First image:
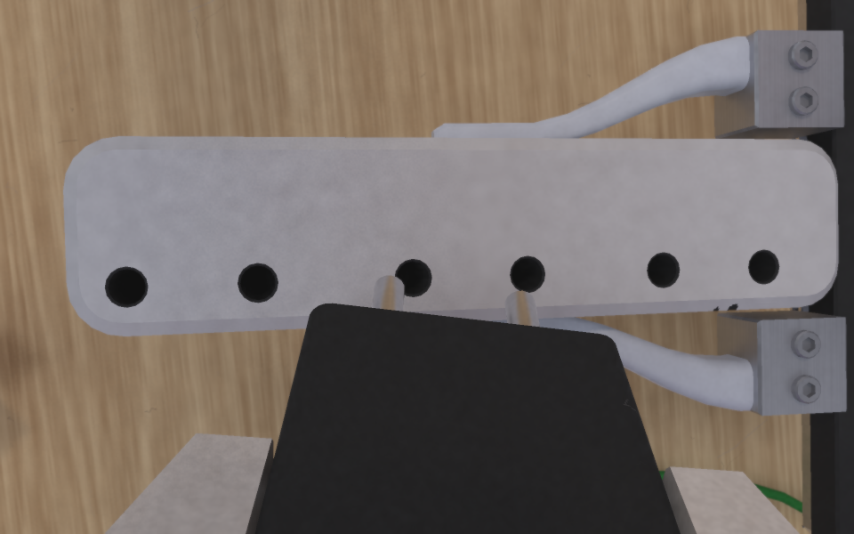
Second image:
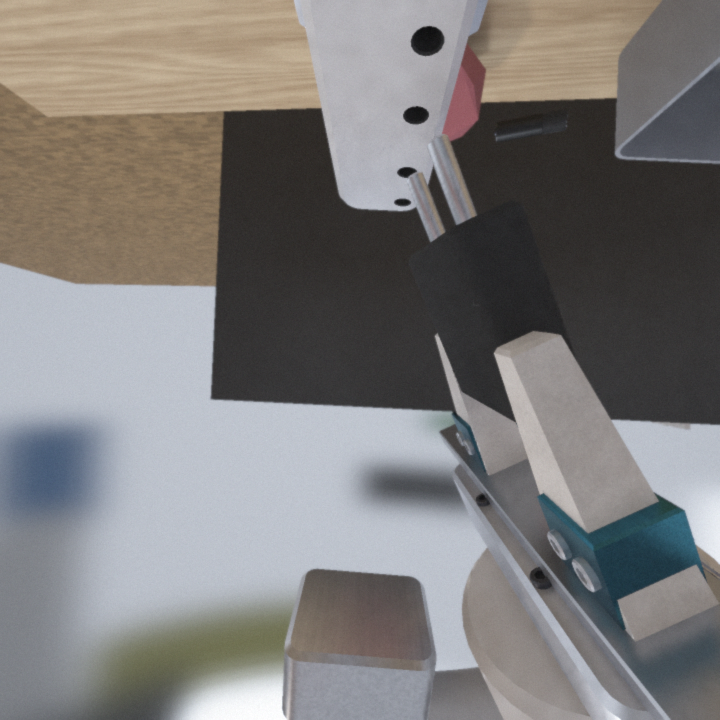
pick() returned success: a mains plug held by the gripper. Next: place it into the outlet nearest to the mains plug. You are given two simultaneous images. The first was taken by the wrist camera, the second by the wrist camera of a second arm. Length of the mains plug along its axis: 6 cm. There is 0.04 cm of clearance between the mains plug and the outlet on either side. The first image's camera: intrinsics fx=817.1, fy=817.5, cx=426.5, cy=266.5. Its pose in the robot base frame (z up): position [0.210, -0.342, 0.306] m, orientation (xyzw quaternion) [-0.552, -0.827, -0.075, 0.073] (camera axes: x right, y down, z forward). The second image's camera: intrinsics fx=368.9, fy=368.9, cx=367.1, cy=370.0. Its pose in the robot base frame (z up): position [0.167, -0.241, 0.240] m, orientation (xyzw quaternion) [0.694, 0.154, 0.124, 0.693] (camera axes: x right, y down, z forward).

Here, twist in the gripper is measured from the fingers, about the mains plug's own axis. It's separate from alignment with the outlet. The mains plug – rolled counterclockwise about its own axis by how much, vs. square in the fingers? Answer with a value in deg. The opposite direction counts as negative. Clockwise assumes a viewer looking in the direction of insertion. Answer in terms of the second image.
-3

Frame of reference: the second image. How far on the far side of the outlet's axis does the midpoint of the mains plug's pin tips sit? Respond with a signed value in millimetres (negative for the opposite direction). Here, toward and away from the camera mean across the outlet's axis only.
6.0

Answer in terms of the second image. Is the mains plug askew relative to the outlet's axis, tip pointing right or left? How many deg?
26° left

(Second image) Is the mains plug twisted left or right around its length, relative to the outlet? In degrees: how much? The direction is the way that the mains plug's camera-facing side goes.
6° right

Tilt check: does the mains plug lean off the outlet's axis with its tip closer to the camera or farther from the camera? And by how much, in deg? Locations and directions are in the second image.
15° closer

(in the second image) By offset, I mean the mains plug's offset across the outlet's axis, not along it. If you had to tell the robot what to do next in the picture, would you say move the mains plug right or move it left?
I'd say move it left.

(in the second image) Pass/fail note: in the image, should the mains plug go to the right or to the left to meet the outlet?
To the left

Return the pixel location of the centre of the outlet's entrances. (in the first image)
(471, 276)

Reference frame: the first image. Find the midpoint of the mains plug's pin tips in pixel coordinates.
(454, 294)

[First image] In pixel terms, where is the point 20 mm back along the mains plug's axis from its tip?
(458, 378)

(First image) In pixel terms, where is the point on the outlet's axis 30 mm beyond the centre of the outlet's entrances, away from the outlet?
(533, 284)

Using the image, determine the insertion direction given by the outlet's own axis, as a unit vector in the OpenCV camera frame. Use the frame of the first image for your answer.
[-0.21, -0.02, 0.98]

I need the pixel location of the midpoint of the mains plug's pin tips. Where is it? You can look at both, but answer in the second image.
(423, 159)

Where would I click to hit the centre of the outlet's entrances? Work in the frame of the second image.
(421, 83)

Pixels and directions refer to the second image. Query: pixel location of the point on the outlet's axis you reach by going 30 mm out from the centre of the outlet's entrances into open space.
(412, 227)

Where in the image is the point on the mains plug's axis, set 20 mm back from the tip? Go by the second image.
(456, 245)

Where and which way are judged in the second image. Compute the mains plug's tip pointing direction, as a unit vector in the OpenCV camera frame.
[-0.41, -0.89, -0.18]

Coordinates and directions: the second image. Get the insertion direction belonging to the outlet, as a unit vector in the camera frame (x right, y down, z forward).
[0.06, -1.00, 0.01]

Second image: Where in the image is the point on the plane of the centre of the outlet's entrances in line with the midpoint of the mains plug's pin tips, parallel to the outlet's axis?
(426, 104)

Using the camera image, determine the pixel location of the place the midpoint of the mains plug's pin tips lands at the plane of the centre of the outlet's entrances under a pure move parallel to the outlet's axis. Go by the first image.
(436, 290)

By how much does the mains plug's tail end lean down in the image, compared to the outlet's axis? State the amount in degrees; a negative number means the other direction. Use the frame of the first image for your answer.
28
